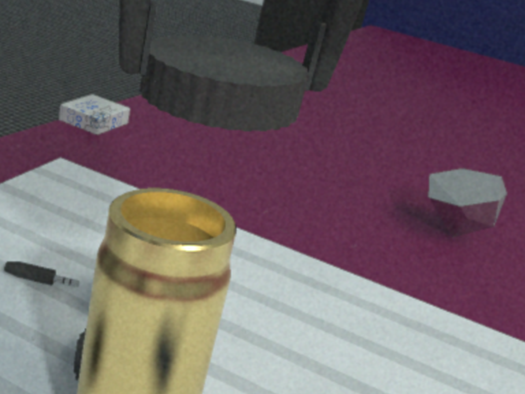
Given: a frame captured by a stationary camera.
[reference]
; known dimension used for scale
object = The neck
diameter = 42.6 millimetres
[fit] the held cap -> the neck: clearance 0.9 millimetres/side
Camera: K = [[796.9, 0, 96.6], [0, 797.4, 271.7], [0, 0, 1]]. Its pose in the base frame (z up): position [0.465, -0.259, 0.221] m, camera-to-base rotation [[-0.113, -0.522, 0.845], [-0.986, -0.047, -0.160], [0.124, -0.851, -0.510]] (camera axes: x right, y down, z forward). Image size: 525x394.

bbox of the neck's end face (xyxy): [111, 188, 234, 246]
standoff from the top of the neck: 40 mm
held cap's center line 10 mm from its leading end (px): (225, 68)
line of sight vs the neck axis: 64°
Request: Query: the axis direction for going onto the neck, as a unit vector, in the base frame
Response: [0.00, 0.00, -1.00]
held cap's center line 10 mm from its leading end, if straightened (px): (225, 68)
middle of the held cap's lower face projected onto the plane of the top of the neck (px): (194, 216)
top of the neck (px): (173, 215)
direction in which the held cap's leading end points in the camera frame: [-0.12, 0.85, 0.51]
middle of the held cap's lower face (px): (218, 100)
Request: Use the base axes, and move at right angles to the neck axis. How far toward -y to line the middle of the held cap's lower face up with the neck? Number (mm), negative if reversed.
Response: -7
